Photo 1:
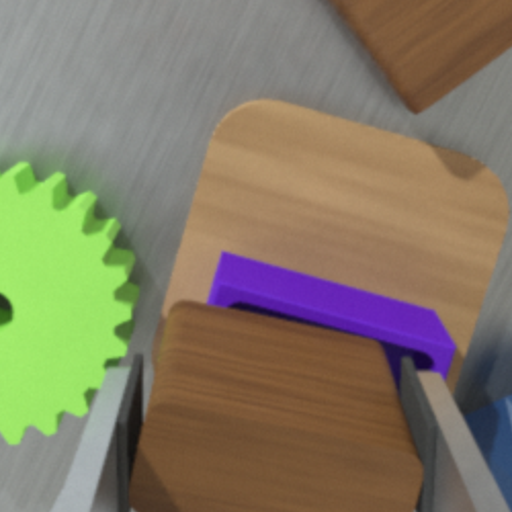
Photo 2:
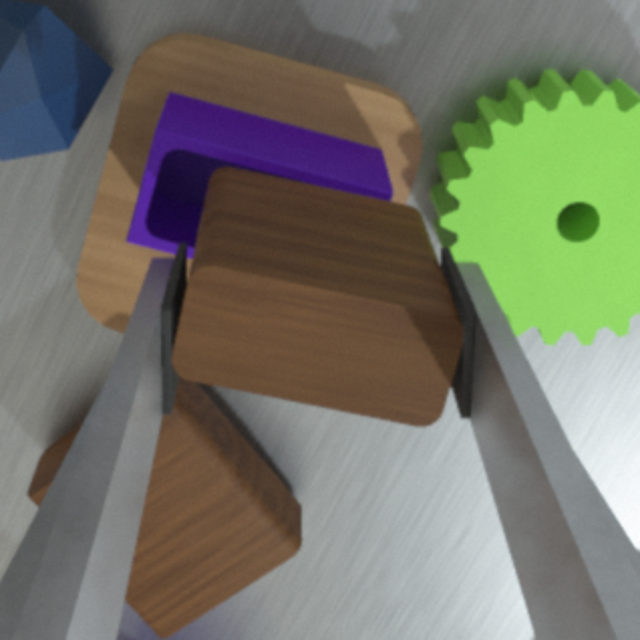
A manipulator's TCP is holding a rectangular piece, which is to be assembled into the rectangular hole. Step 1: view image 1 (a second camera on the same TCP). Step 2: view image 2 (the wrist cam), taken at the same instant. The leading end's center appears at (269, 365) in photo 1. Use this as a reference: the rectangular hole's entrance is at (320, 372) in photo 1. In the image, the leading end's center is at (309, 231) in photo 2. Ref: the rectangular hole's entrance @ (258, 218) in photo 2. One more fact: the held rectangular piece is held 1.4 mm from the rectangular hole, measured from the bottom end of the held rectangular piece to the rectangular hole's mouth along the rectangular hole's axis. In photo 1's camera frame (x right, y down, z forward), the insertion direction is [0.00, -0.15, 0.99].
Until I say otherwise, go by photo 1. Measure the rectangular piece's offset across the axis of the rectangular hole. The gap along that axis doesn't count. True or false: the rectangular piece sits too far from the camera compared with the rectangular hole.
False
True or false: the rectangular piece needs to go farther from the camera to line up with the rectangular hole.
True
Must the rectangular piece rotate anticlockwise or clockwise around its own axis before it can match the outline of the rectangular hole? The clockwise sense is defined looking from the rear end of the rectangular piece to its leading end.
clockwise
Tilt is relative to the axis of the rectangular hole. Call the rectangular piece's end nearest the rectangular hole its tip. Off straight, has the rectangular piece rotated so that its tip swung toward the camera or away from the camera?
Toward the camera
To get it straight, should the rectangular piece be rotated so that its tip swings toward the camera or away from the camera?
Away from the camera
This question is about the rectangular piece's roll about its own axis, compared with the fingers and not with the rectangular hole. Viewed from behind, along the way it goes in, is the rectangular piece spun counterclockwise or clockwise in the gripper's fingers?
clockwise
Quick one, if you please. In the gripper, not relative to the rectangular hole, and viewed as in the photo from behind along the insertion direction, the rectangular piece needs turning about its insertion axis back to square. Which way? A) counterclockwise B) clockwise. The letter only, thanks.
A
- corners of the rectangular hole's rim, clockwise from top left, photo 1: (227, 297), (440, 356), (410, 447), (200, 389)
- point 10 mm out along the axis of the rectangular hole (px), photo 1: (324, 394)
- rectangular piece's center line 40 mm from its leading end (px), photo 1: (275, 481)
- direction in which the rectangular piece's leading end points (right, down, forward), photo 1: [0.00, -0.19, 0.98]
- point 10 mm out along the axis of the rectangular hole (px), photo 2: (257, 243)
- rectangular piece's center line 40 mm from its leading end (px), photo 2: (317, 344)
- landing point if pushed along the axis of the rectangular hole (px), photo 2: (309, 228)
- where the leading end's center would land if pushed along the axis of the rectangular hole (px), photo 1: (269, 362)
